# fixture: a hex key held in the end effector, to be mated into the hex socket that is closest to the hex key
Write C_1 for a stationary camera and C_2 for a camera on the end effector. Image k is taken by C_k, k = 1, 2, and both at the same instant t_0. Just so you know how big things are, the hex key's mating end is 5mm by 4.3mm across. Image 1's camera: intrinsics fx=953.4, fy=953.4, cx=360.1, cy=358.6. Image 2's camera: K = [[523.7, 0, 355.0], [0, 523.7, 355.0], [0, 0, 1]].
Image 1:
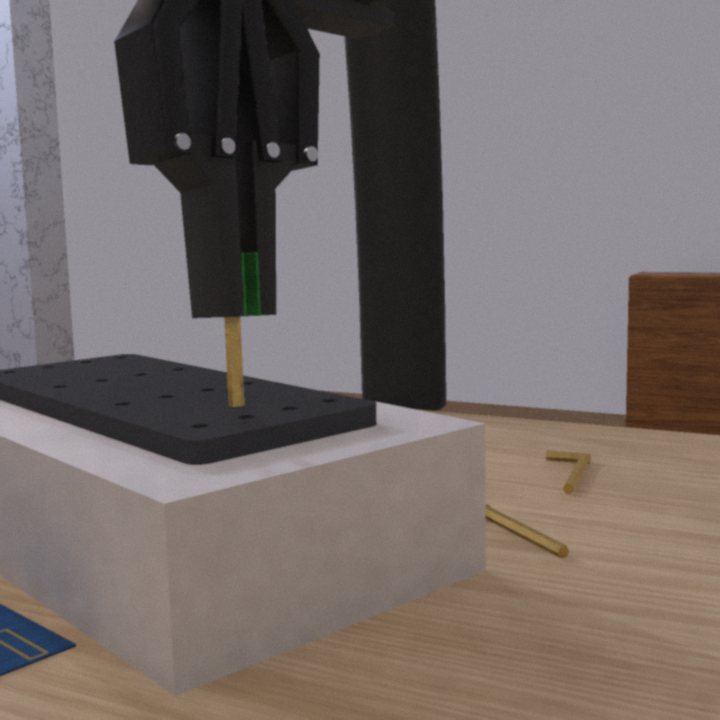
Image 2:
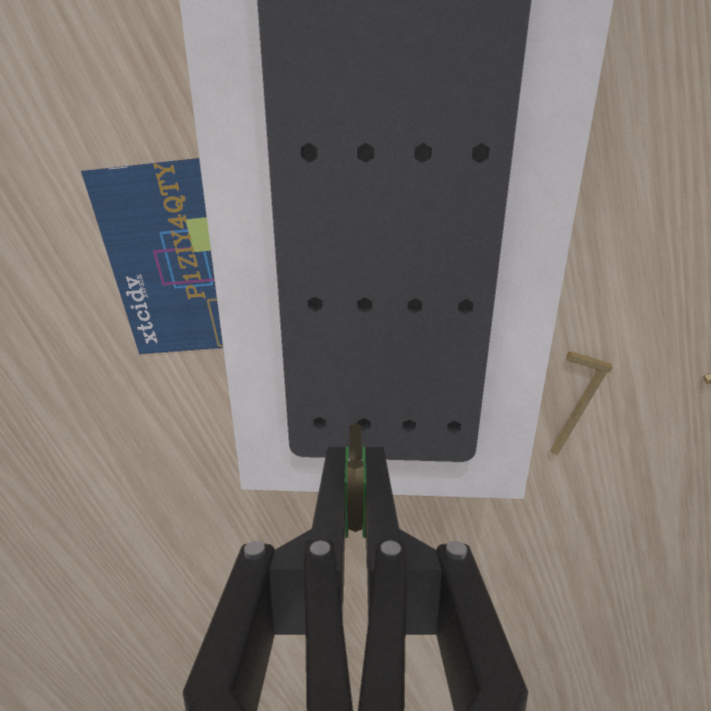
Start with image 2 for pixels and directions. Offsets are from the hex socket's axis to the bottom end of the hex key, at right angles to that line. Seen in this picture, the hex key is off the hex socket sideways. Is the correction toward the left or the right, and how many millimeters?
Toward the right, 3.1 mm

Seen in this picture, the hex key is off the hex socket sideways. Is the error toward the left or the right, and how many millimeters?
Toward the left, 3.1 mm

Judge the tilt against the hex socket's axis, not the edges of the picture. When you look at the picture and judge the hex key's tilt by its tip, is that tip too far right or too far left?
The tip is too far left.

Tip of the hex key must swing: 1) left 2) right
2

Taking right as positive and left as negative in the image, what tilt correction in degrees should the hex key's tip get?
3°

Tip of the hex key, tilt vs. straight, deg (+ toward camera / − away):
-5°
